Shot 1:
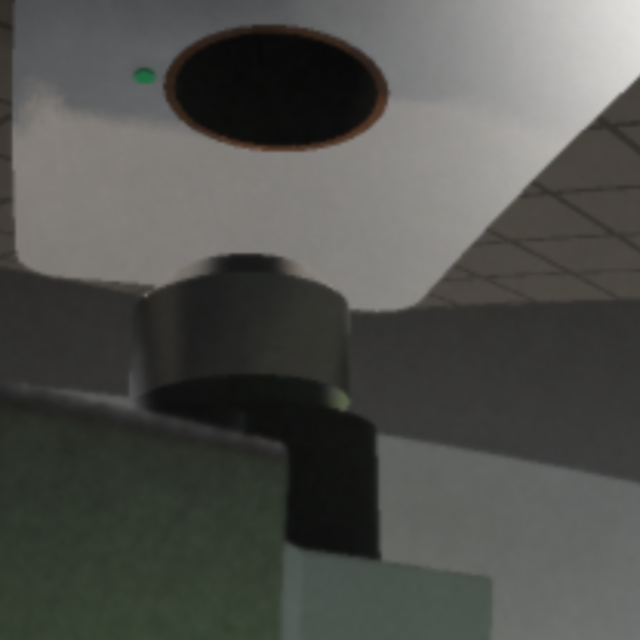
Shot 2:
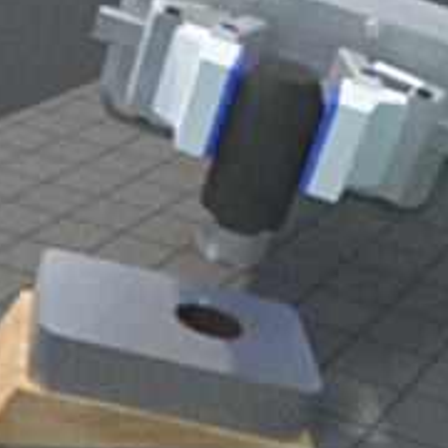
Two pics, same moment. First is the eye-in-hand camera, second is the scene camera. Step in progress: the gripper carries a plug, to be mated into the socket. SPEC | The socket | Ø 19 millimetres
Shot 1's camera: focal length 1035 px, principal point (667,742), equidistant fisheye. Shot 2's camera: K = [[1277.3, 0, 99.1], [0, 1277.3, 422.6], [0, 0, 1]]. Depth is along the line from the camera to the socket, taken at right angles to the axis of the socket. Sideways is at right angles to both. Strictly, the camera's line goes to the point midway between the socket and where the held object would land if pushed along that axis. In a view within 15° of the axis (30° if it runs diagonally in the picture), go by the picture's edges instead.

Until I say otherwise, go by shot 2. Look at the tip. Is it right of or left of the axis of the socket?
Left
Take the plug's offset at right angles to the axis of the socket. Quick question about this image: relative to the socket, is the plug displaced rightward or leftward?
It's displaced leftward.
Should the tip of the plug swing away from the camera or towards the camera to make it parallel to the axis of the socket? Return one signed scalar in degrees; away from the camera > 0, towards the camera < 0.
-5
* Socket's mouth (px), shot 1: (275,93)
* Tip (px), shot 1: (241,283)
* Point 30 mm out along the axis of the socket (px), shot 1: (234,394)
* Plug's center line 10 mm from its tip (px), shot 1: (238,394)
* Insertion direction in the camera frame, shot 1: [0.00, -1.00, 0.00]
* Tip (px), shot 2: (227,255)
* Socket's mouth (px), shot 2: (208,321)
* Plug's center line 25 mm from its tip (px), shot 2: (255,171)
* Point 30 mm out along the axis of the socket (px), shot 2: (243,221)
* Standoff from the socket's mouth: 19.6 mm
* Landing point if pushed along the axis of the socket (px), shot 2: (205,319)
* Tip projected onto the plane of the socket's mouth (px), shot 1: (270,98)
